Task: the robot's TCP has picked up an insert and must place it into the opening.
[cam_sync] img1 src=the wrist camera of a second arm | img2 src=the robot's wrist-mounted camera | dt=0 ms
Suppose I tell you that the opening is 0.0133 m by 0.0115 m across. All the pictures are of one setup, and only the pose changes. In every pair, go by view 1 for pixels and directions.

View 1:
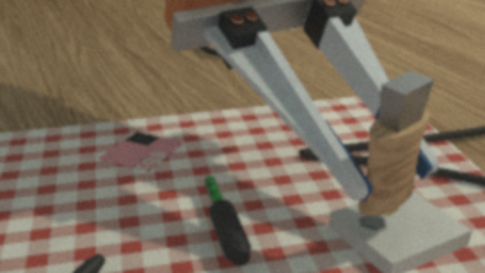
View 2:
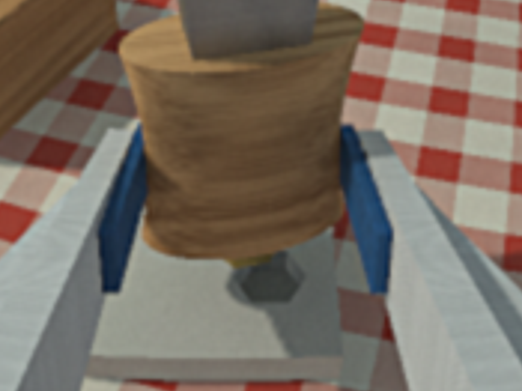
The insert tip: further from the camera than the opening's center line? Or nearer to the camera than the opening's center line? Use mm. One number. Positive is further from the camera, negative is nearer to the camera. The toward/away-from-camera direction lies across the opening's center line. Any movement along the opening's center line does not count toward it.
1.6
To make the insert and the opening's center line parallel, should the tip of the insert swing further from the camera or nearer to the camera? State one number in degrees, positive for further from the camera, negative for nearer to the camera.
-4
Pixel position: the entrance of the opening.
[372, 222]
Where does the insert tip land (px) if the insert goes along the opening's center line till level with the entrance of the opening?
[382, 221]

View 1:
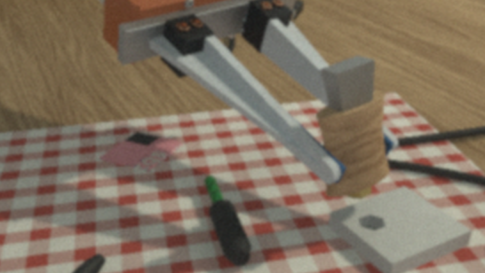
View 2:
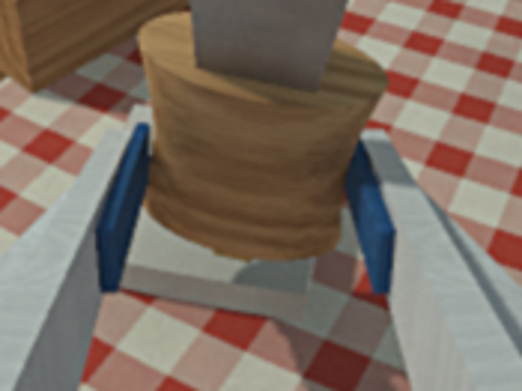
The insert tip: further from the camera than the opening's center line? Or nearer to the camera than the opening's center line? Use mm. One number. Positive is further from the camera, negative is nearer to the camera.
10.2
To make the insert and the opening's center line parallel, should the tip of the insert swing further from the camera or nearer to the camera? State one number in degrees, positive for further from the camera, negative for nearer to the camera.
1
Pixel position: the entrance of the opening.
[372, 222]
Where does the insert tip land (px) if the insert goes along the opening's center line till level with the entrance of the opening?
[357, 208]
